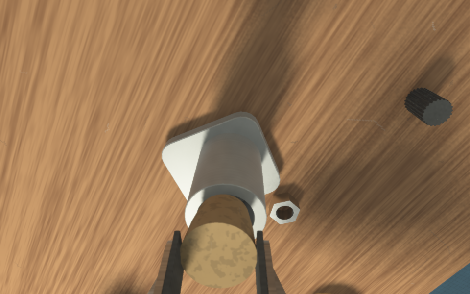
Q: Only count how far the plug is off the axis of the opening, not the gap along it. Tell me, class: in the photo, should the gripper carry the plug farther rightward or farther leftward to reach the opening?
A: It should carry it farther rightward.

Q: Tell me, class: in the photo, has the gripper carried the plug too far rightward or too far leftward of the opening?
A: It has carried it too far leftward.

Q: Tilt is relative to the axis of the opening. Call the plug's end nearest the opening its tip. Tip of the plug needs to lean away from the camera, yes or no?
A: No

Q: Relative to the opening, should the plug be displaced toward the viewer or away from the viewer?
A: Away from the viewer
